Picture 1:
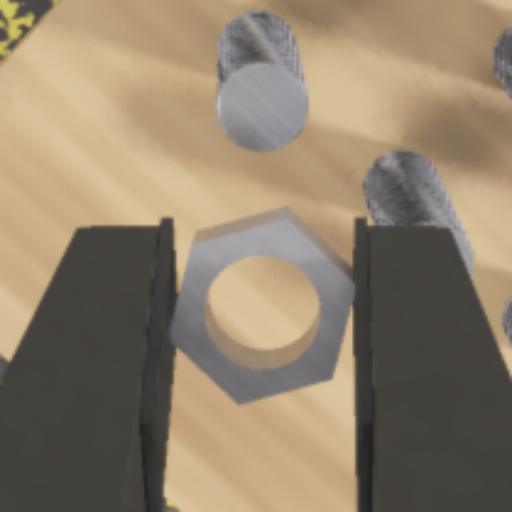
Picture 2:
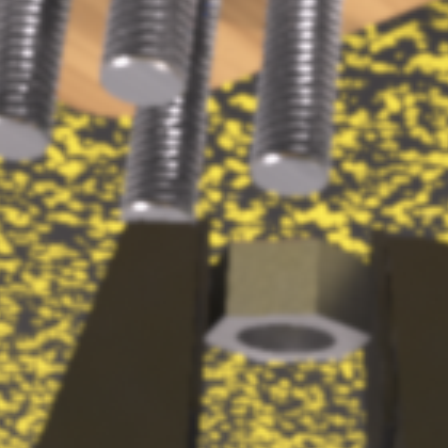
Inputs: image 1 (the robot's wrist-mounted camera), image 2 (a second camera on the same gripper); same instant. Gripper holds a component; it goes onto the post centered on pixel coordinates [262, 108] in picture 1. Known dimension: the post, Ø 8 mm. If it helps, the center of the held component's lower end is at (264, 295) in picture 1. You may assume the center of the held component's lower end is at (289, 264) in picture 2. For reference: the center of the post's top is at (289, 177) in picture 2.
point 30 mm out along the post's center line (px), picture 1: (271, 195)

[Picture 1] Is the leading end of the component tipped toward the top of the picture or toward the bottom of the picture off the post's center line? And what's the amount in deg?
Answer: 6 deg down

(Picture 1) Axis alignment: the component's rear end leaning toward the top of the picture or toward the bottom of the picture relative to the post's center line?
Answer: up
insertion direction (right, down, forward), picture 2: [0.08, -0.91, 0.40]

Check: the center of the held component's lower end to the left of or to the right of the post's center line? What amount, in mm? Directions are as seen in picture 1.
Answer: 0.2 mm left
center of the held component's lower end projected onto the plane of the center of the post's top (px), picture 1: (261, 244)
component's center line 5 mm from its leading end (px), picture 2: (287, 319)
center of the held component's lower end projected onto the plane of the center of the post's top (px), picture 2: (302, 116)

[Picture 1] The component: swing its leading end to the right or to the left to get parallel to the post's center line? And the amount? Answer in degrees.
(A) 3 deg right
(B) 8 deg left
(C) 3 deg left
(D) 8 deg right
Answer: C

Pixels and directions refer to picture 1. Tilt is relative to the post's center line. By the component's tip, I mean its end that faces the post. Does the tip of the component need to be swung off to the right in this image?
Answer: No.

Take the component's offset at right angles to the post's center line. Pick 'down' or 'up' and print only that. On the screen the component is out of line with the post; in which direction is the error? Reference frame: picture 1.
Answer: down

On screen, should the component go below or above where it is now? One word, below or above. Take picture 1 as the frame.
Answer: above
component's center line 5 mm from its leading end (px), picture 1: (263, 308)
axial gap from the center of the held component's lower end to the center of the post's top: 14.9 mm
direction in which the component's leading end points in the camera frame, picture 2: [0.04, -0.95, 0.31]
